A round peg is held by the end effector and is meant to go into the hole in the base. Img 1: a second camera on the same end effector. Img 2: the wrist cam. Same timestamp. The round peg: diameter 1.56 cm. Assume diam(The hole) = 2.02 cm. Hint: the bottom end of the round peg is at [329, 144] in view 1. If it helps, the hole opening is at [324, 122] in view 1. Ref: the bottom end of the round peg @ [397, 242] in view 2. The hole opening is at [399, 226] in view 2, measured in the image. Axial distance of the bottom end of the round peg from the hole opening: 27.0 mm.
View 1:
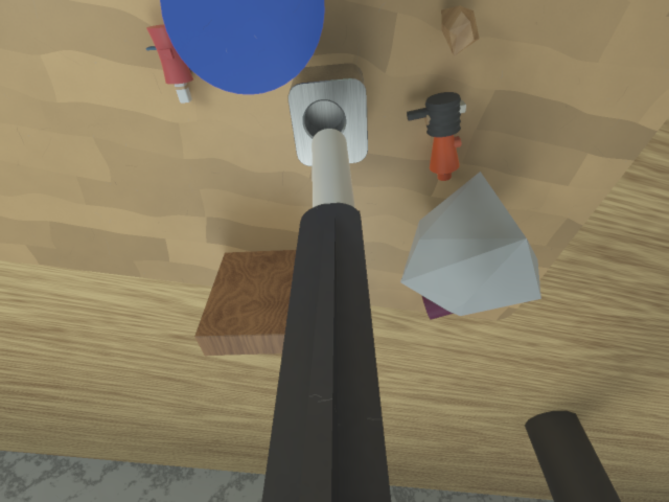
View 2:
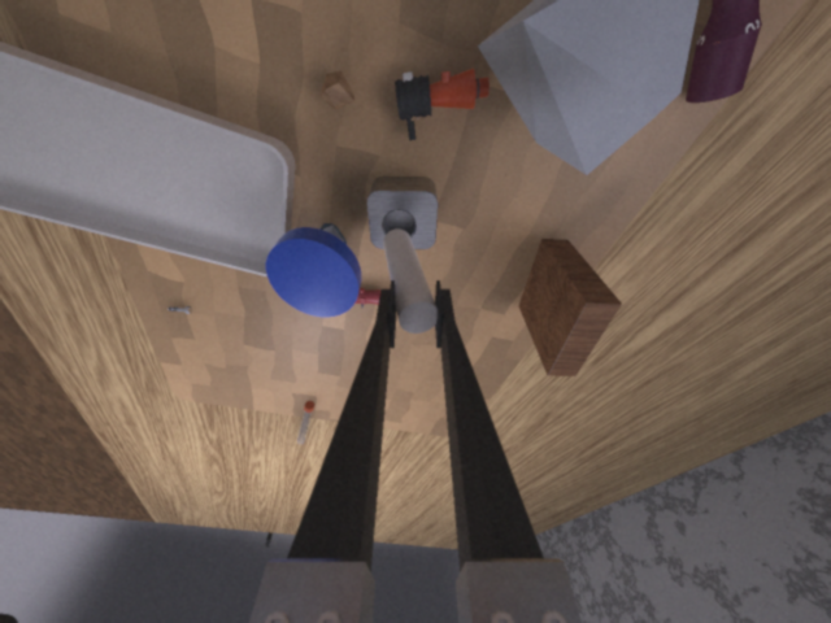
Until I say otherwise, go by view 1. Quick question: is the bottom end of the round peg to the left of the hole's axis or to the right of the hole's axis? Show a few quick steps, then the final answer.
Tip at [329, 144], hole at [324, 122]
Gap along the axis ≈ 27.0 mm
Pushed straight in, it lands at [329, 121]
Its miss has a component of 5.4 px to the right
Scale that way ≈ 1.99 px/mm
Offset = 5.4 / 1.99 = 2.7 mm
Answer: right
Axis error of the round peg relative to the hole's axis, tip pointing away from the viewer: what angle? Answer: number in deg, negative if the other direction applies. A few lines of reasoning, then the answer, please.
If it were straight, the round peg would be seen about 24° from end-on
It's seen about 34° from end-on
Its back end leans 34 - 24 = 10° away from the viewer, so its tip points toward the viewer
Answer: -10
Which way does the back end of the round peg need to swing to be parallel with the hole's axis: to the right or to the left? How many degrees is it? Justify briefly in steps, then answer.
Tip at [329, 144]
30 mm back along its center line: [332, 189]
If it were straight, that would be at [328, 178]
The difference has a component of 4.7 px to the right
At about 2.6 px/mm, that's 4.7 / 2.6 = 1.8 mm
Its back end leans asin(1.8 / 30) = 3° that way, so its tip points to the left
Answer: left, 3 degrees
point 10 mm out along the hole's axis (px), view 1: [323, 129]
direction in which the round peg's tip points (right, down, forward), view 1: [-0.05, -0.77, 0.64]
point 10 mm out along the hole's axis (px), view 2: [398, 233]
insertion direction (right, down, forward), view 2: [0.00, -0.65, 0.76]
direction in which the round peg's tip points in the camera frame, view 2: [-0.17, -0.61, 0.77]
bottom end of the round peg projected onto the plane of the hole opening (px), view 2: [399, 222]
